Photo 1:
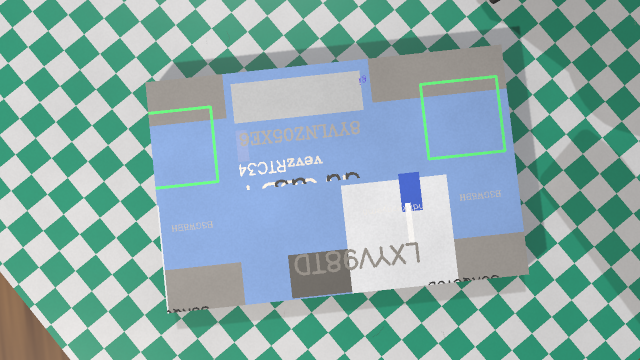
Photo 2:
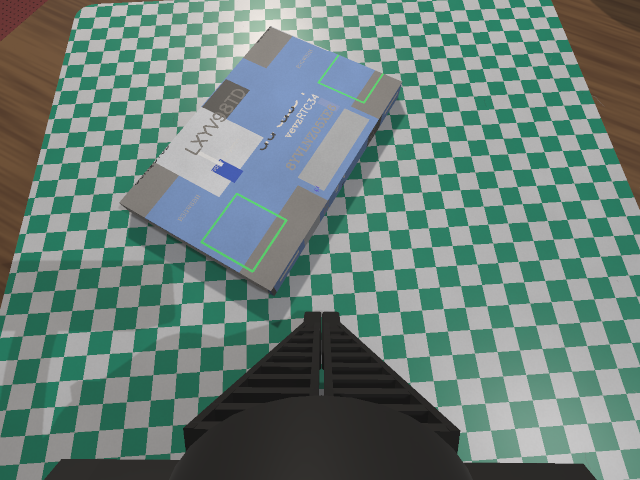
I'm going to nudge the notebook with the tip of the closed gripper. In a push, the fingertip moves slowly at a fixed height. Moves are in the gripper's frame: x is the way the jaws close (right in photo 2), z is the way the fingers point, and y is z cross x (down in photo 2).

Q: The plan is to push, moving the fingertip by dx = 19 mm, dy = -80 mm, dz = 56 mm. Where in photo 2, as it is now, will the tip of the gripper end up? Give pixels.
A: [359, 127]

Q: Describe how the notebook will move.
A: It slides, and turns counterclockwise by about 10° (seen from above).
